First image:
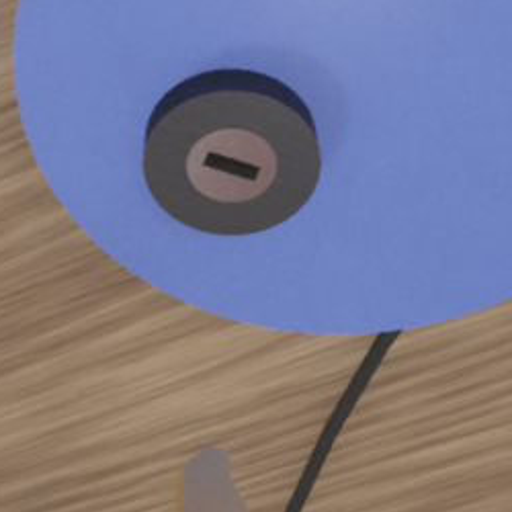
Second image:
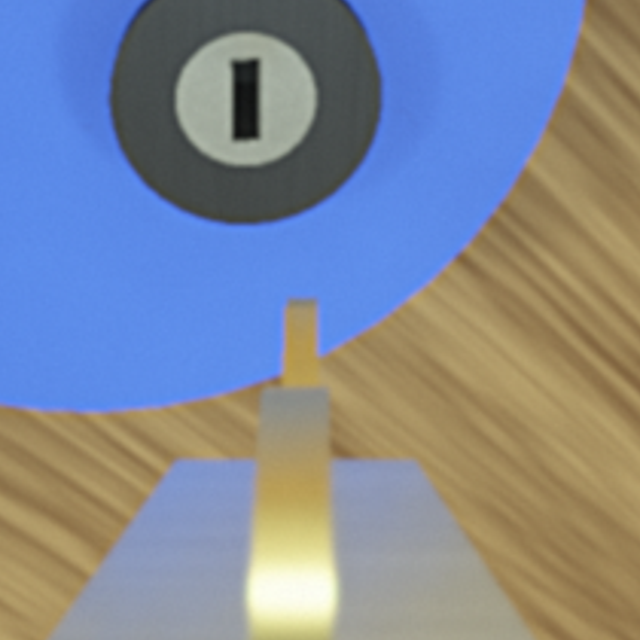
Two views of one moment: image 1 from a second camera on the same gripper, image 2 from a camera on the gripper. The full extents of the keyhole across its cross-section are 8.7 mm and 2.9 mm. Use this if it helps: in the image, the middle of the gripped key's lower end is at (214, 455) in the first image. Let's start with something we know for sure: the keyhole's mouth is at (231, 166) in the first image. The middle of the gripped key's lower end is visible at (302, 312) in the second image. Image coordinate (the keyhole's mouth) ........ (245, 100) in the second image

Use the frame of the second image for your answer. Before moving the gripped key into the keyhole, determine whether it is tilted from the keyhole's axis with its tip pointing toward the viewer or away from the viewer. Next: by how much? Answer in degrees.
0°

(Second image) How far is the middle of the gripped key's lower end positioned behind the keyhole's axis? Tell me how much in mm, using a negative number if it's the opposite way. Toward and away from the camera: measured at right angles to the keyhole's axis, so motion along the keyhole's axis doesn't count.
2.4

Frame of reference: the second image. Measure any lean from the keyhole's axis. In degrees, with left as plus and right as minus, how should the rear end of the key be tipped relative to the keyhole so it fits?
-4°

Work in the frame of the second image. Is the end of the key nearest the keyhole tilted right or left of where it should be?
right
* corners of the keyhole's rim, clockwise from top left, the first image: (208, 150), (261, 167), (254, 181), (202, 165)
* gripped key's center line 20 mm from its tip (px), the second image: (299, 469)
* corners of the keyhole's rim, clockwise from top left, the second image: (230, 58), (260, 58), (260, 140), (232, 141)
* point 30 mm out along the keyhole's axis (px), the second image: (250, 207)
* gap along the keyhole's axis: 44.5 mm
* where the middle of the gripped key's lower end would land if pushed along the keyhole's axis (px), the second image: (279, 119)
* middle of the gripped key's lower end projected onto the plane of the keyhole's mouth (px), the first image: (211, 178)

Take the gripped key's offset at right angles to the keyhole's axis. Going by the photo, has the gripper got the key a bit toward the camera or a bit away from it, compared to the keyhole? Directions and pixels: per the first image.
A bit away from the camera, 2.2 mm.

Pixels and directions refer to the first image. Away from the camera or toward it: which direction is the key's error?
Away from the camera.
